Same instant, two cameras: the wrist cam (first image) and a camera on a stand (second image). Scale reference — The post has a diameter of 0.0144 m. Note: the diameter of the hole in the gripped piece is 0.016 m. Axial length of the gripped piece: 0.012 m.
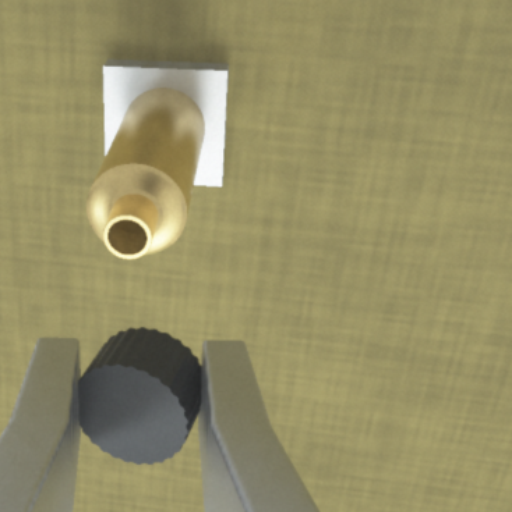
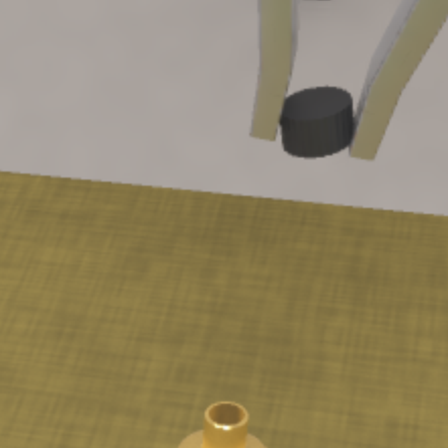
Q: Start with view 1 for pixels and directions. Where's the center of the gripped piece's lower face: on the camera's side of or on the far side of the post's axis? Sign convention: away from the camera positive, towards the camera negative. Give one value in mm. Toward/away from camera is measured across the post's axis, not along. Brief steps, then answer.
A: View 1: leading end at [151, 376], post at [127, 237]
View 2: leading end at [318, 140], post at [226, 414]
Let g be the gap along the axis, d the offset away from view 1's camera, and s the offset to the right in view 1
s ≈ 13.7 mm
In view 1 it looks 22.9 mm out along the axis: 0.49 g + 0.87 d - 0.05 s = 22.9
In view 2 it looks 83.3 mm out along the axis: 0.8 g - 0.58 d - 0.17 s = 83.3
Solving: g = 90.0 mm, d = -23.6 mm
=> -23.6
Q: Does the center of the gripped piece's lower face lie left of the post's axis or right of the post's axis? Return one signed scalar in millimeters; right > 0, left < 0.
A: 13.7
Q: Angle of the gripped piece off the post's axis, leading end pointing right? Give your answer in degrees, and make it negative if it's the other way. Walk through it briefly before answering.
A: Leading end at [151, 376]
10 mm back along its center line: [133, 408]
If it were straight, that would be at [144, 410]
The difference has a component of 11.0 px left
At about 5.73 px/mm, that's 11.0 / 5.73 = 1.9 mm
Its back end leans asin(1.9 / 10) = 11° that way, so its leading end points right
=> 11
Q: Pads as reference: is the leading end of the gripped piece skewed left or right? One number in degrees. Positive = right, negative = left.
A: 19
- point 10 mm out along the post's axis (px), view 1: [121, 254]
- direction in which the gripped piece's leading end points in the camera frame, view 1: [0.34, -0.47, 0.82]
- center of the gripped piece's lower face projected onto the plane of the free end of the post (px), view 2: [288, 385]
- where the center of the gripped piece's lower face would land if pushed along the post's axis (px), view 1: [194, 178]
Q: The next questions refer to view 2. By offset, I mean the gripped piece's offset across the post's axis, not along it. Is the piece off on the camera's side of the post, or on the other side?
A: the other side
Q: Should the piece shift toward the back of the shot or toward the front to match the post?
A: Toward the front
